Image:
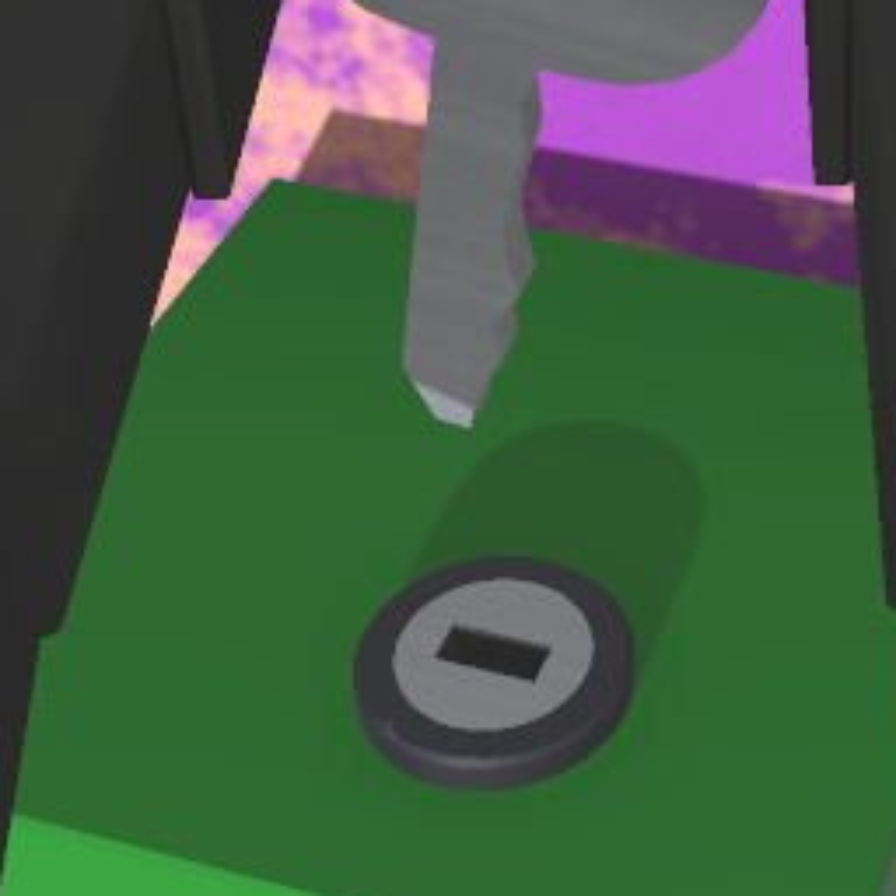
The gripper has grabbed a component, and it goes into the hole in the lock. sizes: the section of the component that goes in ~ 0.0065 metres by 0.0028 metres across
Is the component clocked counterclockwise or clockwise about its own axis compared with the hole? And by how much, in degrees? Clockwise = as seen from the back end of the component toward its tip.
3° counterclockwise

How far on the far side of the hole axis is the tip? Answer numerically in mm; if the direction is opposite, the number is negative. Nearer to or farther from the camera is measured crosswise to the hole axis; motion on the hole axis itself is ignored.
-6

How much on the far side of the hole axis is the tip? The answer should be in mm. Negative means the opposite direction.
-6

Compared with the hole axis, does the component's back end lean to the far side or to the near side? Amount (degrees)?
4° to the near side

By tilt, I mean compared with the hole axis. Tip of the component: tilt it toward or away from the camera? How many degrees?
Toward, 4°

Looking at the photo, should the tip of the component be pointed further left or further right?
It should be pointed further right.

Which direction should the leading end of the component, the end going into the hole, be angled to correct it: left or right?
right
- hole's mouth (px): (493, 652)
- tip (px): (462, 406)
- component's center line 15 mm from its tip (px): (486, 199)
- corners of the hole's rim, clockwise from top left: (453, 623), (553, 646), (534, 682), (433, 658)
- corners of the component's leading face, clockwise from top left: (454, 385), (487, 395), (469, 428), (436, 418)
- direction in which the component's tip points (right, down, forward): [-0.16, 0.81, 0.57]
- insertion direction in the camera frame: [0.00, 0.84, 0.54]
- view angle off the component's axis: 45°
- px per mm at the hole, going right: 16.1
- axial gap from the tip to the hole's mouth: 26 mm
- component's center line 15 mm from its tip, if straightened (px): (439, 188)
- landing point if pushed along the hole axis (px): (495, 731)
